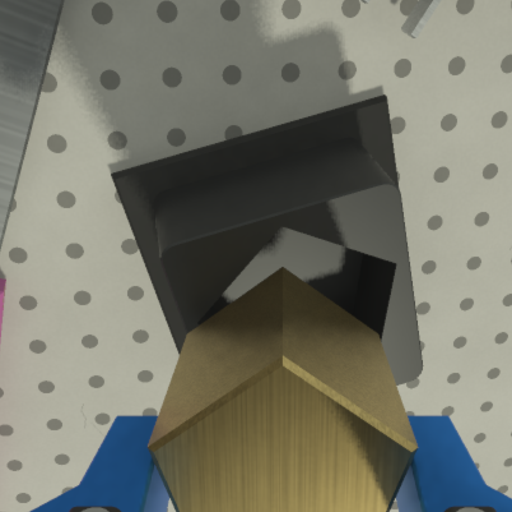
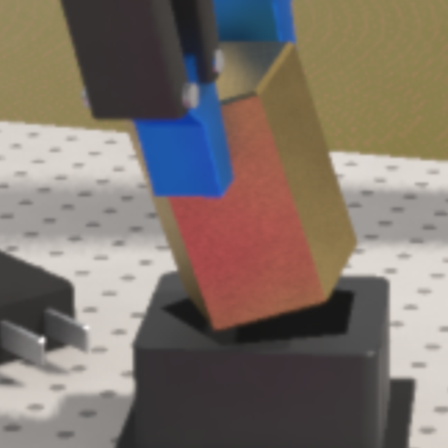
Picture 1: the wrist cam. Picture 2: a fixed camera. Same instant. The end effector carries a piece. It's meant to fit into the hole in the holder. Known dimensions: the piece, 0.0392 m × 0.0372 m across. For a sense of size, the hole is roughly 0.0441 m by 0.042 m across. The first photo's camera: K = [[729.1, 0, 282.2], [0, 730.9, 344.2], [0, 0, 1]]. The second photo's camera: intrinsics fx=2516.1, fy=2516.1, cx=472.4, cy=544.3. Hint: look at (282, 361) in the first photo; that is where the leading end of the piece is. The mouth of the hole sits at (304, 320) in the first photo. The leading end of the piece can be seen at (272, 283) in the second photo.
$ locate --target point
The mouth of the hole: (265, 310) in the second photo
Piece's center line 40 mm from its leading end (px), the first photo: (282, 457)
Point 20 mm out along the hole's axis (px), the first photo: (326, 374)
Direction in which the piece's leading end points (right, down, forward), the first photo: [0.00, -0.36, 0.93]
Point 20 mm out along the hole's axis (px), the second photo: (263, 222)
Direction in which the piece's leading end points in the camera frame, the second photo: [0.25, 0.81, 0.53]
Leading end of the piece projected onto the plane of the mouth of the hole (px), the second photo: (272, 322)
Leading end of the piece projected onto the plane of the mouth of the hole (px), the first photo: (274, 338)
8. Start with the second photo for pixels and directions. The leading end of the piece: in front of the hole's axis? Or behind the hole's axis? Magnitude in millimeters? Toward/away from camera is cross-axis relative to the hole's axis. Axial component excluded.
In front, 7 mm
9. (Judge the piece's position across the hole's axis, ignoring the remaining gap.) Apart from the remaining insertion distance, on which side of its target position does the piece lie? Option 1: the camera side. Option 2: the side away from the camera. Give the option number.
1
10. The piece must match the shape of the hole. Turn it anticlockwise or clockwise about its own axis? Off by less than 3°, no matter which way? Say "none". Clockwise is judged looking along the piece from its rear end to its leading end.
Anticlockwise
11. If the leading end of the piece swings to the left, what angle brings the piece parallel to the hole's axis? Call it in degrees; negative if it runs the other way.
16
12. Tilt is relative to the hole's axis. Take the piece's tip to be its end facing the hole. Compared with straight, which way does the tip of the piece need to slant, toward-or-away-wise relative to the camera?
Toward the camera
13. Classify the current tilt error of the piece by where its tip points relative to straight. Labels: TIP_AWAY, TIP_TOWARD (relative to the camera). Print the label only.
TIP_AWAY
